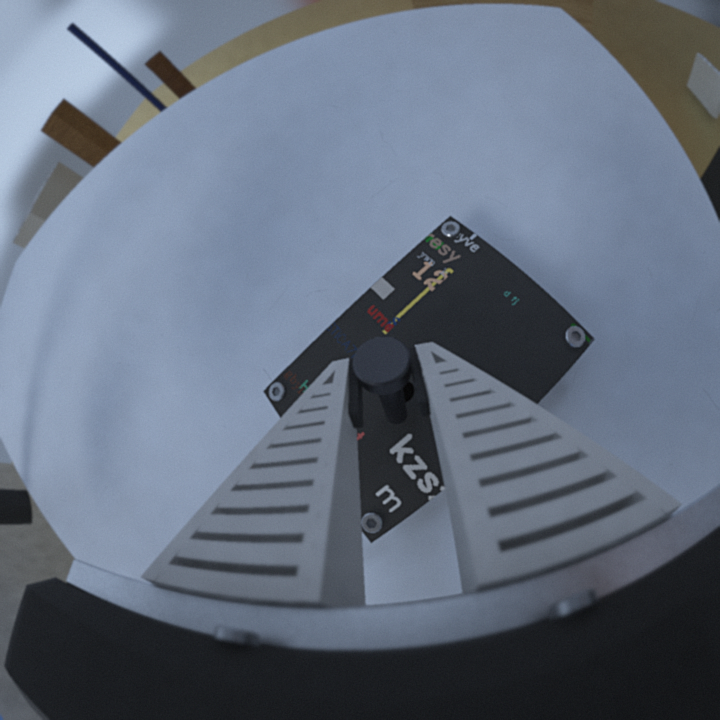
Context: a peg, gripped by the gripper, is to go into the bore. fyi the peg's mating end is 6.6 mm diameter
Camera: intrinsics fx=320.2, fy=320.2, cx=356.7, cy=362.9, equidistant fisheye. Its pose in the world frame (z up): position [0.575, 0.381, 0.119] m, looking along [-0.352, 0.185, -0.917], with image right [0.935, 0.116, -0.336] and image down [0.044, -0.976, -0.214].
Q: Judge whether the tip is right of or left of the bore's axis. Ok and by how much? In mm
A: Left, 1.3 mm

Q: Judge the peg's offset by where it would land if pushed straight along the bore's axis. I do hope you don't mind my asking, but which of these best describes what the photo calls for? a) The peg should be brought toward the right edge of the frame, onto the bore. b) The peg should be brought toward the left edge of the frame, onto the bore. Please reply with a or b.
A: a

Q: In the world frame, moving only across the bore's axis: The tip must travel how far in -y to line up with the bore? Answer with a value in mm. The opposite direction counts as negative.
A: -7.7

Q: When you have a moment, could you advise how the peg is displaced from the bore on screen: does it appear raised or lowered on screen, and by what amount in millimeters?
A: Lowered, 7.6 mm

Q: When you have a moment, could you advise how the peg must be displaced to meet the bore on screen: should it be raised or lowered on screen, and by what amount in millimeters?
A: Raised, 7.6 mm

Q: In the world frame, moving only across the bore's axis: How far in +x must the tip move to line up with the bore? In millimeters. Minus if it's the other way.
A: 0.4

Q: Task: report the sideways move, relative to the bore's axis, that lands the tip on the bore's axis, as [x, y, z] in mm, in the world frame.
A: [0.4, 7.7, 0.0]

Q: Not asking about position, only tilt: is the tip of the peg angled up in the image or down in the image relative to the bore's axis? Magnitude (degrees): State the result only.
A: Down, 19 degrees

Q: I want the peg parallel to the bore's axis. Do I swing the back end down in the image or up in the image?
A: Down

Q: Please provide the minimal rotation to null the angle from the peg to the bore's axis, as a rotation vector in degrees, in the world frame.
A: [20, -4, 0]

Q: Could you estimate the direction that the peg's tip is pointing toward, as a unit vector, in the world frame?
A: [-0.06, -0.34, -0.94]
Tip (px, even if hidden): (396, 414)
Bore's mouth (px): (402, 391)
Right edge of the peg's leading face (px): (406, 414)
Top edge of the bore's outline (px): (401, 378)
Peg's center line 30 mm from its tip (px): (382, 362)
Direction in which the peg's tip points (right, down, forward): [0.22, 0.53, 0.82]
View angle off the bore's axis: 14 degrees

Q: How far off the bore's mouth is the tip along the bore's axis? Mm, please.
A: Unclear when looking along the axis: roughly 0 to 9 mm. A side view would settle it.
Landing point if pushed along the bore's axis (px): (398, 415)
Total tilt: 20 degrees
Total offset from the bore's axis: 7.7 mm
